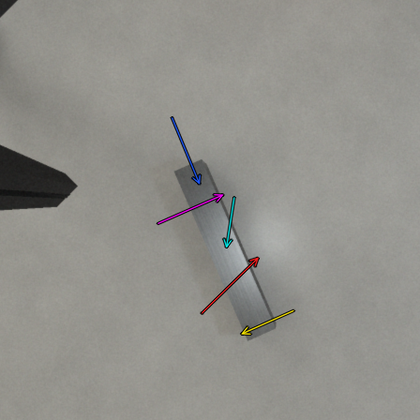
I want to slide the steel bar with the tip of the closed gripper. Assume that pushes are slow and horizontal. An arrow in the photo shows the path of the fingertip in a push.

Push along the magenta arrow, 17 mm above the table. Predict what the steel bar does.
It slides, and turns clockwise by about 25° (seen from above).
